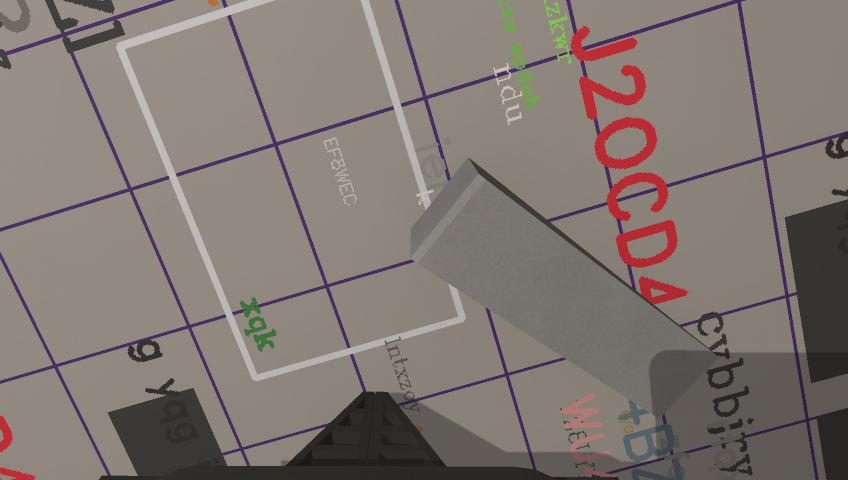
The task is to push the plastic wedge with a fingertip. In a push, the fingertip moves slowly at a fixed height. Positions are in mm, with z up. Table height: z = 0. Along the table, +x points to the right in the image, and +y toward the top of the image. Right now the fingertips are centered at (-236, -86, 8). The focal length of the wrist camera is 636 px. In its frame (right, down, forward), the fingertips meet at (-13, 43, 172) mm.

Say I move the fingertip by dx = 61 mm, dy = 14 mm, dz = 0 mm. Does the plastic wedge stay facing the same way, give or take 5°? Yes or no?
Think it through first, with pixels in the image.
The push goes from (375, 400) to (602, 351).
In the image, it goes mostly right.
The center of mass is at (540, 277).
The push's line passes below the center of mass.
Pushing right, below the center of mass, turns it counterclockwise.
Answer: No
